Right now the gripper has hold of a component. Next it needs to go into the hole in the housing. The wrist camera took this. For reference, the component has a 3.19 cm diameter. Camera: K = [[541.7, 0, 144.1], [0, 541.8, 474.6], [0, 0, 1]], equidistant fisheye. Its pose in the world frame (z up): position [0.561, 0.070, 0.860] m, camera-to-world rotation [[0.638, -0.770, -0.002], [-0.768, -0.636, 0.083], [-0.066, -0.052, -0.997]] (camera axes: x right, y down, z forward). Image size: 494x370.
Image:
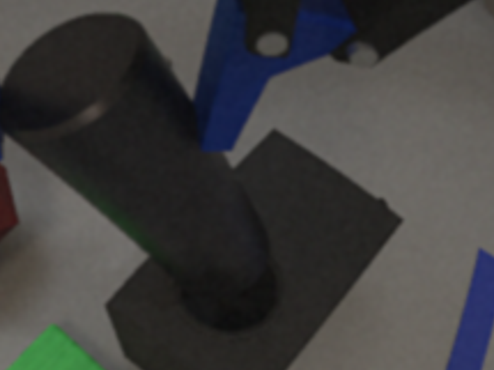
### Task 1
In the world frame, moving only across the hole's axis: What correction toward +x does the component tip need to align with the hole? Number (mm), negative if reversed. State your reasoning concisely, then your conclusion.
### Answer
Move to the right ≈ 4.5 mm, along [0.47, -0.88, 0.00]
Move away from the viewer ≈ -4.0 mm, along [0.88, 0.47, 0.00]
x: 4.5 × 0.47 + -4.0 × 0.88 = -1.4 mm
Final answer: -1.4
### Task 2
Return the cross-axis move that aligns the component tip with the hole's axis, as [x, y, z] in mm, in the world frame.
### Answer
[-1.4, -5.8, 0.0]
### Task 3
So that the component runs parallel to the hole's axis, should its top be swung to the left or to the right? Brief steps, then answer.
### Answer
Lower end at x=220, y=252
50 mm back along its center line: x=151, y=167
If it were straight, that would be at x=233, y=157
The difference has a component of 80.1 px to the left
At about 4.46 px/mm, that's 80.1 / 4.46 = 18.0 mm
Its top leans asin(18.0 / 50) = 21° that way, so its lower end points to the right
Final answer: Right
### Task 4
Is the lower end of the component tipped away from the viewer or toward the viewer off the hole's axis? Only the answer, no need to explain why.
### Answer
Away
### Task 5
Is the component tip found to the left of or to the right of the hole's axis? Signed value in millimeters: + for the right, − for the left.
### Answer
-4.5
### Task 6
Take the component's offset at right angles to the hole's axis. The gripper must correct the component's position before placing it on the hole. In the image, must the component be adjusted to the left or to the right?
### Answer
To the right
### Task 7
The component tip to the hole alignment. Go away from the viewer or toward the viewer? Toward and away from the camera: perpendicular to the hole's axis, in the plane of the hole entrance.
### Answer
Toward
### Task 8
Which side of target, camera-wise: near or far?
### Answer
Far.
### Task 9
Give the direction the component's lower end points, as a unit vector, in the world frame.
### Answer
[0.24, -0.28, -0.93]
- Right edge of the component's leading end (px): x=265, y=255
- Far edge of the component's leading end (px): x=226, y=212
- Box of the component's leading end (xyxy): [176, 212, 266, 295]
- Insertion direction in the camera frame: [0.07, 0.05, 1.00]
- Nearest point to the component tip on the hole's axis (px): x=232, y=266
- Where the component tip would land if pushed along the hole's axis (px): x=217, y=269
